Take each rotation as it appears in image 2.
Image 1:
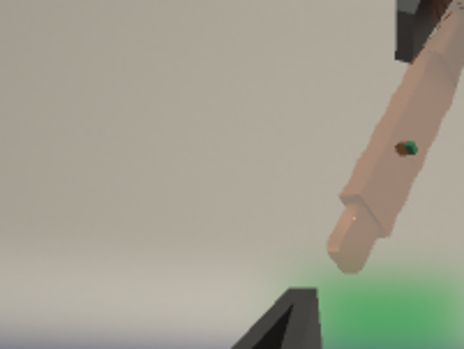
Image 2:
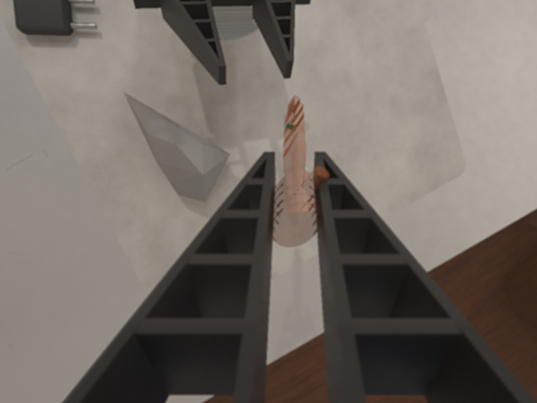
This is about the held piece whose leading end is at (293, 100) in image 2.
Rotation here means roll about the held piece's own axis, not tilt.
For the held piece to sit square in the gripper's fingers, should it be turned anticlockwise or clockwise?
anticlockwise
